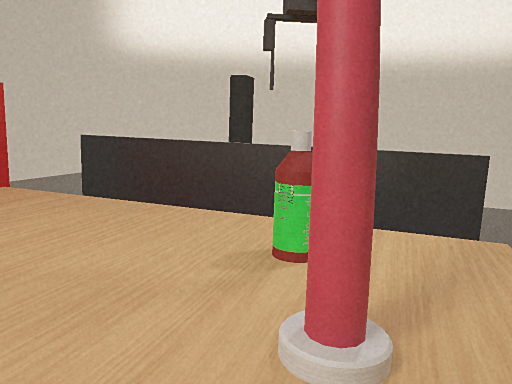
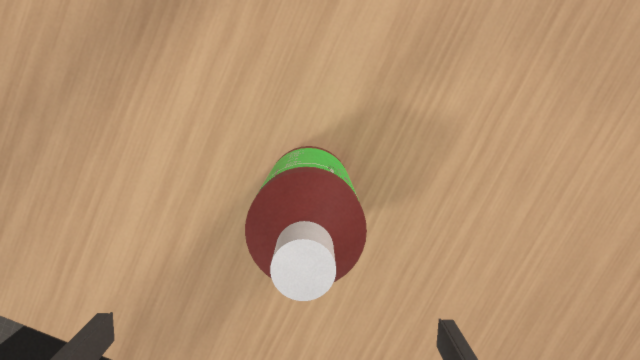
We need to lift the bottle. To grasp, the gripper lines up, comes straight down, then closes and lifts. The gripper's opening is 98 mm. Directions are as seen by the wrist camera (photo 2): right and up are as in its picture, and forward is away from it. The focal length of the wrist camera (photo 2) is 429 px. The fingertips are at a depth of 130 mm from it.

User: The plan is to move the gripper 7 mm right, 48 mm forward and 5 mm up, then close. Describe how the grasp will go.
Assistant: The fingers miss it, and close on air.

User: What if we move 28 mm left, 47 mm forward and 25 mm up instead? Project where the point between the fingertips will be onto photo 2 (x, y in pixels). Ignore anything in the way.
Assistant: (221, 228)

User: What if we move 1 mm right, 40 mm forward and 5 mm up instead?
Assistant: (289, 282)

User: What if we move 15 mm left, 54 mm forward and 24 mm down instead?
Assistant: (253, 341)

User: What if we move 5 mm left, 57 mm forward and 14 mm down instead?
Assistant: (277, 315)

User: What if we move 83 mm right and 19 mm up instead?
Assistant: (549, 265)
